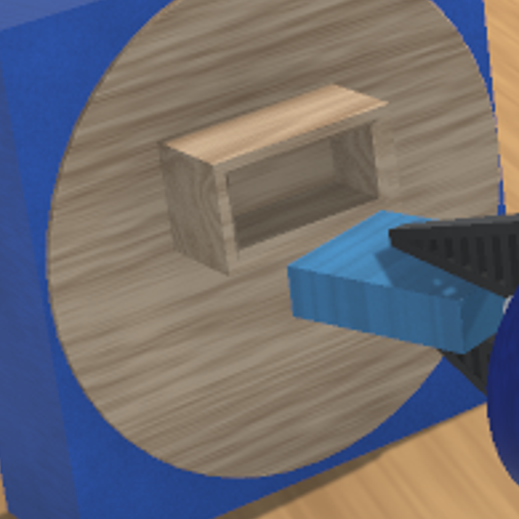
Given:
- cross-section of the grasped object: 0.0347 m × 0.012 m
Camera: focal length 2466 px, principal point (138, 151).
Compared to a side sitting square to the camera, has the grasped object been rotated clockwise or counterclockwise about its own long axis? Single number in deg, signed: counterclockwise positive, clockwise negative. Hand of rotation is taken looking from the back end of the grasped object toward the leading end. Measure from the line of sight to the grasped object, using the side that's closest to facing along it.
28
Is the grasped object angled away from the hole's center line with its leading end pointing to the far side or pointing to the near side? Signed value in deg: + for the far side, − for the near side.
-15
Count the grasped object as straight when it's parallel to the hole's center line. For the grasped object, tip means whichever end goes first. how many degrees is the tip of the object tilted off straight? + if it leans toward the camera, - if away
+15°
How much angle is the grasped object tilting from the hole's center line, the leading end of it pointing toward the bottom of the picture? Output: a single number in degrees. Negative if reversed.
10
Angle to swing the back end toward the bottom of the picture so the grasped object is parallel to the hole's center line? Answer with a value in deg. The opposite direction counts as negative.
10
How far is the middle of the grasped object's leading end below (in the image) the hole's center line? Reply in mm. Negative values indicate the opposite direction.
13.1
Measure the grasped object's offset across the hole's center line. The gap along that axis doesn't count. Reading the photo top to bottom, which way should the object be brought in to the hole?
Toward the top
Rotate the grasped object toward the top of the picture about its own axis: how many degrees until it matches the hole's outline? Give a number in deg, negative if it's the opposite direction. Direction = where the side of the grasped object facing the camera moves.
-1
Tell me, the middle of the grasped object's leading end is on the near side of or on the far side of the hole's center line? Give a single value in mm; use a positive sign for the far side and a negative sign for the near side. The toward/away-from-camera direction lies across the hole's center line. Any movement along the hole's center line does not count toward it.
-20.9
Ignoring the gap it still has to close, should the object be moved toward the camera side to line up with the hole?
No
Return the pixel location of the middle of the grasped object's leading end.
(337, 262)
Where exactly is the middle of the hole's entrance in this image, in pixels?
(310, 189)
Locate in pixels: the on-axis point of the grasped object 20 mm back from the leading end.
(411, 276)
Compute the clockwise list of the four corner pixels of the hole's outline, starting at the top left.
(232, 177), (375, 127), (384, 200), (243, 252)
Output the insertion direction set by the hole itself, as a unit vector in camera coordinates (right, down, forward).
[-0.51, -0.22, 0.83]
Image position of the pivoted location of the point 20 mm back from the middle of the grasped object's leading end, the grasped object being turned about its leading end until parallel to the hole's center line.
(391, 286)
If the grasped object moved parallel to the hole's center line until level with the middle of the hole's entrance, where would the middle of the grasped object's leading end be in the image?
(224, 212)
